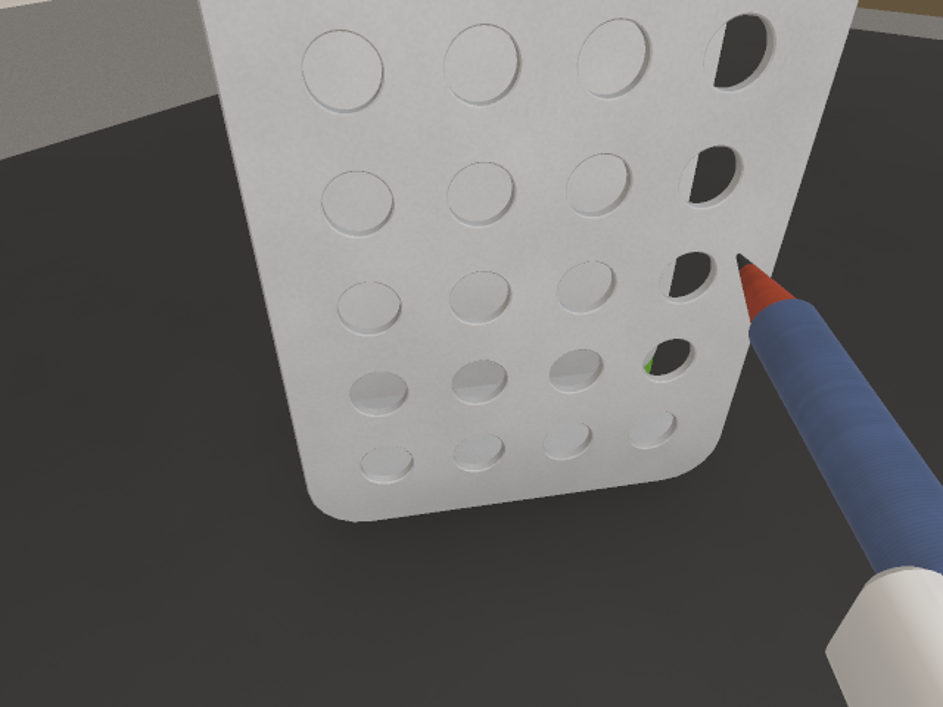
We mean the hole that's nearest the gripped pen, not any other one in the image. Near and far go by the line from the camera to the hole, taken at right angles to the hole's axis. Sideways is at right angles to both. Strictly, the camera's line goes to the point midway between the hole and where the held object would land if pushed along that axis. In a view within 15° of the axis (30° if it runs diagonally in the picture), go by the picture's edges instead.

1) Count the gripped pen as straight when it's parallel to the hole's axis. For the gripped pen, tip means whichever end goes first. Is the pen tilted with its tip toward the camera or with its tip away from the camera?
It's tilted 8° with its tip away from the camera.
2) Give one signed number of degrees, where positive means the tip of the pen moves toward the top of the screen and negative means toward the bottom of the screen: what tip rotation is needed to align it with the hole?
-7
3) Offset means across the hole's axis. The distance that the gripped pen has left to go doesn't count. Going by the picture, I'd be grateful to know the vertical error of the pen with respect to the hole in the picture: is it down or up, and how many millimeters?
Down, 6.2 mm
